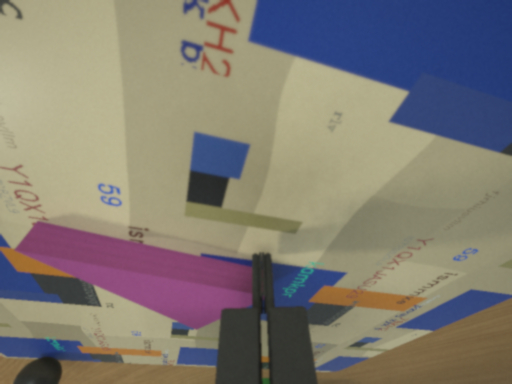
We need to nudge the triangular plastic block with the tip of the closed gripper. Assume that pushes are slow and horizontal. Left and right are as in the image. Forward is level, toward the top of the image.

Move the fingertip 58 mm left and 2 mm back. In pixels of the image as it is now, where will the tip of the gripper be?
(143, 266)

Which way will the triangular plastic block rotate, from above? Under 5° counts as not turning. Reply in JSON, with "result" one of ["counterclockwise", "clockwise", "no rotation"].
{"result": "counterclockwise"}

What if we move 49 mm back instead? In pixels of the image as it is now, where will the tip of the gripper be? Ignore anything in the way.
(260, 302)
